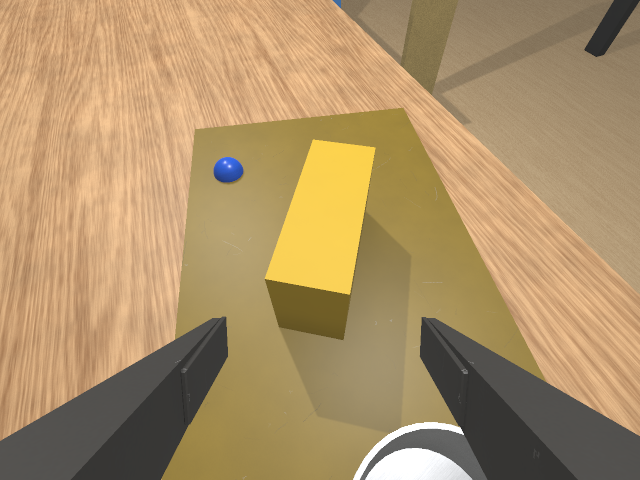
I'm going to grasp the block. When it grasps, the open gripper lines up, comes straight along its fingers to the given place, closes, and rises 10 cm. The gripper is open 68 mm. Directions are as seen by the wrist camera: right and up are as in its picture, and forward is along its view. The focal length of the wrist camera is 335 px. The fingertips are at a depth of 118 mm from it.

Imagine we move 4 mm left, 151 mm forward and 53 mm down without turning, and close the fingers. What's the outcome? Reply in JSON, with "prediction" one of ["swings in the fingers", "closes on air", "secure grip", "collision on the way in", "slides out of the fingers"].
{"prediction": "closes on air"}

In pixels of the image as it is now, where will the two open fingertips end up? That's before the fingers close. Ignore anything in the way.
(274, 348) and (359, 348)

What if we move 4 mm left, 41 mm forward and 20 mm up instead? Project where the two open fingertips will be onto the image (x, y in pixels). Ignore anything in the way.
(243, 268) and (386, 268)

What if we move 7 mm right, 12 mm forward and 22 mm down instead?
(254, 384) and (430, 385)

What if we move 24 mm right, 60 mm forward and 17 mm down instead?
(303, 335) and (431, 335)

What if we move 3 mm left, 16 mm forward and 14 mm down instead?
(231, 359) and (401, 359)
